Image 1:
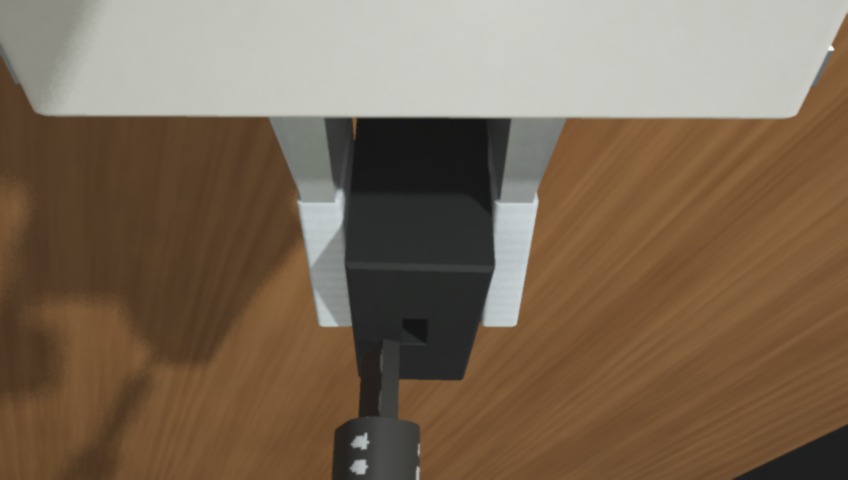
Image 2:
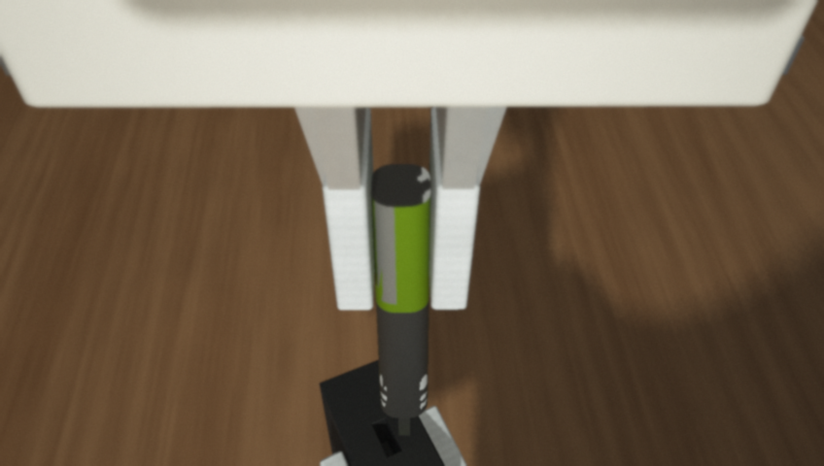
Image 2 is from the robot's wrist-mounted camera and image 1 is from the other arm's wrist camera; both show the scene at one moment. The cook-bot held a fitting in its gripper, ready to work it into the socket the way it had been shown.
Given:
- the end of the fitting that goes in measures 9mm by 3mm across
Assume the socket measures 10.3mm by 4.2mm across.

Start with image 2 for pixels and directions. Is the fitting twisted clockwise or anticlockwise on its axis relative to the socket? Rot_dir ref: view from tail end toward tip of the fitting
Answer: clockwise

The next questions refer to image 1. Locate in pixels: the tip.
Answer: (380, 348)

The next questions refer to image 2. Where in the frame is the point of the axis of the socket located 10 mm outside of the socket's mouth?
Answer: (385, 418)

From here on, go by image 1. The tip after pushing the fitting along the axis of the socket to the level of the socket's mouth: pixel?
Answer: (380, 334)

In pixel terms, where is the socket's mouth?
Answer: (414, 332)

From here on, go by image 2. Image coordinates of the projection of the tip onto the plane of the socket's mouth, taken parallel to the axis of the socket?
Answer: (404, 425)

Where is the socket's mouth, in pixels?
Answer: (386, 437)

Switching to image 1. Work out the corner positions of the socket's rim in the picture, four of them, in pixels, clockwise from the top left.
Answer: (402, 319), (428, 319), (425, 344), (401, 344)

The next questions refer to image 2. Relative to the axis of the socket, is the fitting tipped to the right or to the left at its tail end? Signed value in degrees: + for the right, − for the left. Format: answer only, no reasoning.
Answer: -0.4

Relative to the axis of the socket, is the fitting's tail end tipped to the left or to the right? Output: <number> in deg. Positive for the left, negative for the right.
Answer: 0.4

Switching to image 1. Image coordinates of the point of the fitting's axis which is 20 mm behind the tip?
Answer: (375, 473)

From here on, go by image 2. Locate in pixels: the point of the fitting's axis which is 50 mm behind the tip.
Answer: (402, 299)

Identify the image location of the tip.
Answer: (404, 420)

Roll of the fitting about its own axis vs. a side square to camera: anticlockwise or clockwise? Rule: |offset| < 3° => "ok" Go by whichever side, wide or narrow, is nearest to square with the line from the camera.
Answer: ok

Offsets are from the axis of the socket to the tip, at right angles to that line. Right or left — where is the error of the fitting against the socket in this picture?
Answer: Right

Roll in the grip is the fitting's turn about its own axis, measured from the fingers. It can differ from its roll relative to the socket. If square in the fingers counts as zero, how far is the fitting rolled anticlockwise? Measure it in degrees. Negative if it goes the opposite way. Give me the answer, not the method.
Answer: -0.2

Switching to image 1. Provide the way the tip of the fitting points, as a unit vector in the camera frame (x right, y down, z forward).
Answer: [0.00, -0.85, 0.53]

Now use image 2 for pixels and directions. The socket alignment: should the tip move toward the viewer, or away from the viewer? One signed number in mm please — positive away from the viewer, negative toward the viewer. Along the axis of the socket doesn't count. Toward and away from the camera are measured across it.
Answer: -3
